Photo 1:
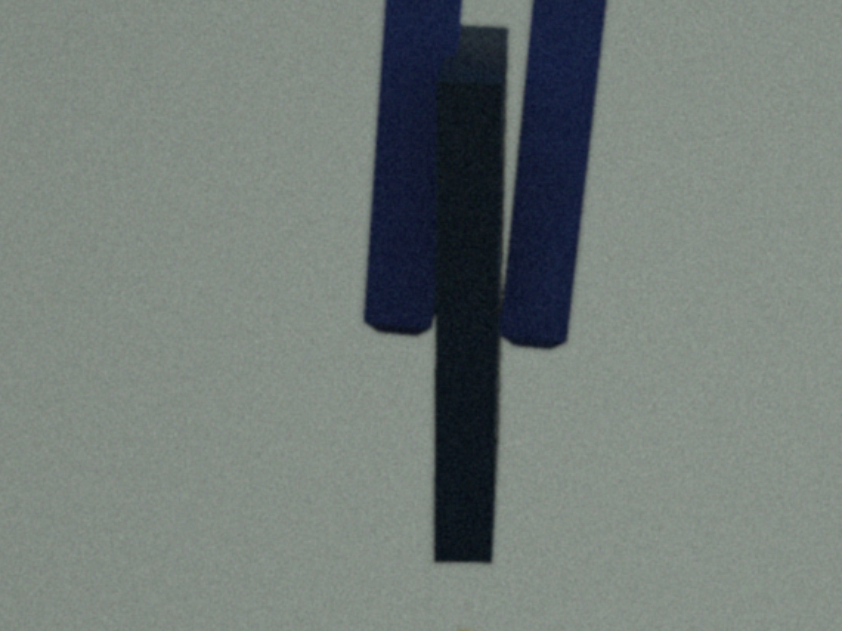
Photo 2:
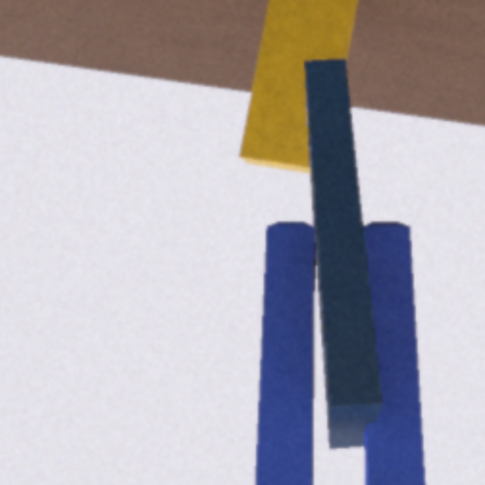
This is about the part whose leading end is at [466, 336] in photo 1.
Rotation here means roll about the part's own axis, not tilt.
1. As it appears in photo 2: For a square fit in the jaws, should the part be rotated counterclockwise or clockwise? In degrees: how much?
Clockwise, 4.2 deg

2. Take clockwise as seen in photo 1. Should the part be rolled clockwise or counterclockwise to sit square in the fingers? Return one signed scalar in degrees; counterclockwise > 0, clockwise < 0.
-4.2

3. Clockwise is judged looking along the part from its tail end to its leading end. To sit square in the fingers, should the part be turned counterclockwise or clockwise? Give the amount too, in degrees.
Counterclockwise, 4.2 deg
